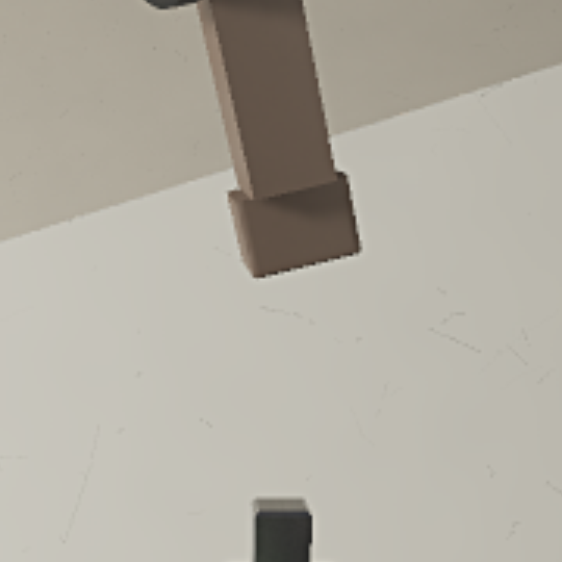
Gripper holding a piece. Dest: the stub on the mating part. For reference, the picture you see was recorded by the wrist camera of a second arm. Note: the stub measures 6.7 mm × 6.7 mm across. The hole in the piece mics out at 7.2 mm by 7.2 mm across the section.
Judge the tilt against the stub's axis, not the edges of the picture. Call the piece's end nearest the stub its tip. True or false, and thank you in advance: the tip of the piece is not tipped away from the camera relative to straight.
False
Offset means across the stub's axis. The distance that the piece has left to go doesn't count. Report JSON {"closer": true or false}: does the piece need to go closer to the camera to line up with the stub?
{"closer": false}
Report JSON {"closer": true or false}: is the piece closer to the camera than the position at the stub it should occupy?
{"closer": true}
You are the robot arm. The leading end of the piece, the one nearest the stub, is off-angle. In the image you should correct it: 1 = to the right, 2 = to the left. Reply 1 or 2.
2
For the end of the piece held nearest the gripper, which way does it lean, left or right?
left
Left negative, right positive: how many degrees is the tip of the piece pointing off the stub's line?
13°
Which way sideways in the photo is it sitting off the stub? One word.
right
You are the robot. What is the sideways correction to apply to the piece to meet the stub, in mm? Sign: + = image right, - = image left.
-1.8 mm
